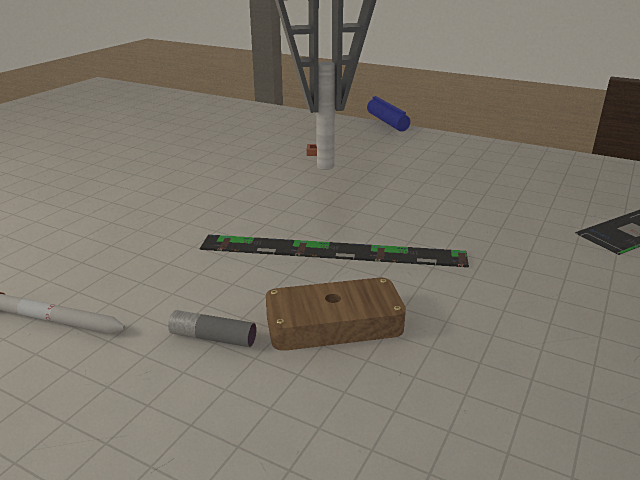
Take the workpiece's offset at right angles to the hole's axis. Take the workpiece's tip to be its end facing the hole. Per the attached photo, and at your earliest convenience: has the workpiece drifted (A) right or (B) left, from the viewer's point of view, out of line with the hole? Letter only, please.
B
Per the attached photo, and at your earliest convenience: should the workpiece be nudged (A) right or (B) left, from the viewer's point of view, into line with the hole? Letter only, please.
A
